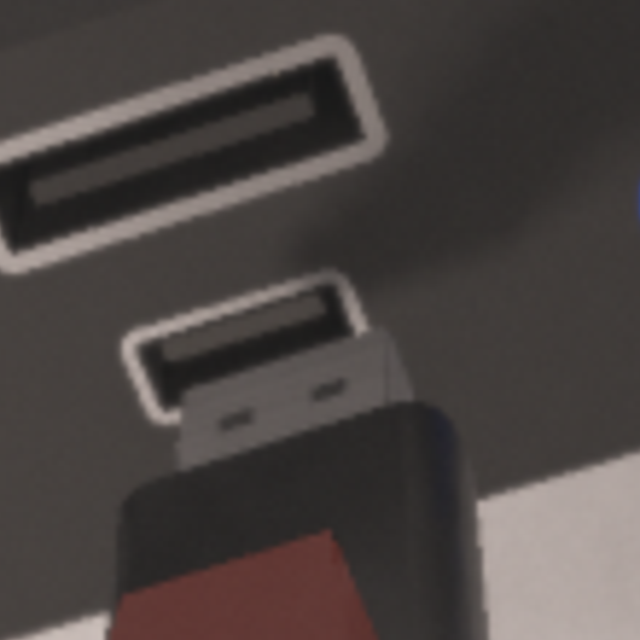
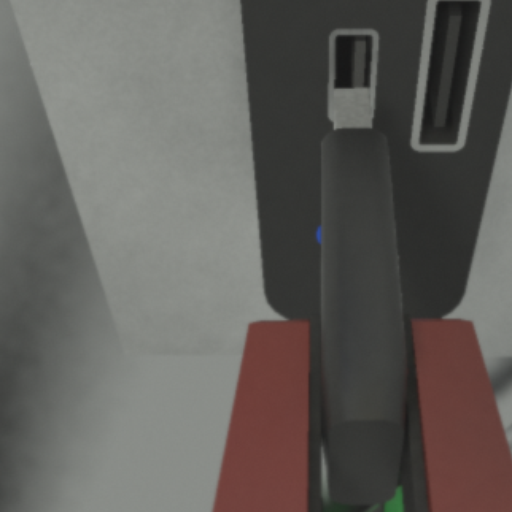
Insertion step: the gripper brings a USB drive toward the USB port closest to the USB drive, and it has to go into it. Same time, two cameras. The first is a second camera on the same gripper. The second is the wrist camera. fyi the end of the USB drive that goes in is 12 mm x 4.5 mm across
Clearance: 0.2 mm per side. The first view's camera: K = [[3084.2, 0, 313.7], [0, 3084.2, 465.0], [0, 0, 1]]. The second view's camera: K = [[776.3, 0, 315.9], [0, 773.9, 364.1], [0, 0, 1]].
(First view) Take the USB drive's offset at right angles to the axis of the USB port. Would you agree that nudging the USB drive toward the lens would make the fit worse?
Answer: Yes

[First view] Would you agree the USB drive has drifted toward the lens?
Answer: Yes

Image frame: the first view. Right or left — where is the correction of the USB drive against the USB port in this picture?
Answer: Left

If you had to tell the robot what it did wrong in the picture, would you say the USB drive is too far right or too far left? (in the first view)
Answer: I'd say it's too far right.

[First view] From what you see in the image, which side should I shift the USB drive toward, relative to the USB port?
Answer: The left
